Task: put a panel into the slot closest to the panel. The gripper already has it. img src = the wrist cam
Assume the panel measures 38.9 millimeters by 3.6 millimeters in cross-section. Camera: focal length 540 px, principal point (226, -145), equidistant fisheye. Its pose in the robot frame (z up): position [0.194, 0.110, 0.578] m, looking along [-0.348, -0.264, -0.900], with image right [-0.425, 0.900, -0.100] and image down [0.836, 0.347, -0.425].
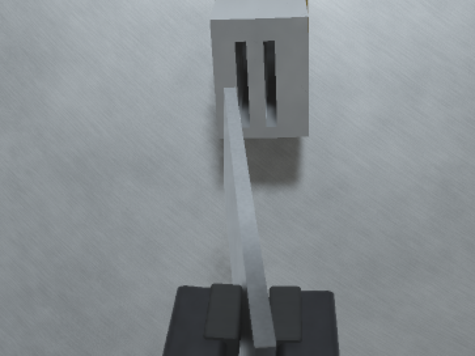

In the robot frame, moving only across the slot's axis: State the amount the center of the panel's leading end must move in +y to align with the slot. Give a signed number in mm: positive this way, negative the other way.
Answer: 2.8
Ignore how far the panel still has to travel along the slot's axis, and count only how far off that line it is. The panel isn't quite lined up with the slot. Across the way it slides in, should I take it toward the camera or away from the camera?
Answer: away
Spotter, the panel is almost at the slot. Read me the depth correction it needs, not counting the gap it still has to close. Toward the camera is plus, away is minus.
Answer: -3.0 mm
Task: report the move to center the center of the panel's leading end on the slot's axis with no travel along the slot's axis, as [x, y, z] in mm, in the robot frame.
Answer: [1.8, 2.8, -1.6]
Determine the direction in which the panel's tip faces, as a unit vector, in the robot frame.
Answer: [-0.39, -0.34, -0.86]
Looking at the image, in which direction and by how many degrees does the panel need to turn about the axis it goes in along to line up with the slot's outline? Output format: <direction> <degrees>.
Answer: counterclockwise 3
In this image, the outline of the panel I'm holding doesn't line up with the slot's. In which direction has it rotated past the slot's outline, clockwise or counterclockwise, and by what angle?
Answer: Clockwise, 3°.
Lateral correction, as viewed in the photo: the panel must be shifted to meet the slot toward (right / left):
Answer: Right
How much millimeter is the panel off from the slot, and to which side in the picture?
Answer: 2.3 mm to the left
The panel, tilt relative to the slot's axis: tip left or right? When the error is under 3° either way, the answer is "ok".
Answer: left
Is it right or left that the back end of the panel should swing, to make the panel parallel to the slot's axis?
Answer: left
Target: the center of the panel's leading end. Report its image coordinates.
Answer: (229, 137)
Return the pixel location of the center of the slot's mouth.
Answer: (242, 86)
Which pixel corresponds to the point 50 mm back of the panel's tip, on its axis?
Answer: (241, 244)
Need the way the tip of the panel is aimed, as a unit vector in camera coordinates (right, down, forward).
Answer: [-0.06, -0.08, 1.00]
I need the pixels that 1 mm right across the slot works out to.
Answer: 2.5
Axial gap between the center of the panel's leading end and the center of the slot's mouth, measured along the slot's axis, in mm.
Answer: 41.7 mm
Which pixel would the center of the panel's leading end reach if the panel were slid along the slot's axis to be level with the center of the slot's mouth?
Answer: (237, 79)
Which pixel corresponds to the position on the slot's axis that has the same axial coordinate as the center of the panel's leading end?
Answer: (235, 145)
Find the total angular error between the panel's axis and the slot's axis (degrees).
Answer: 8°
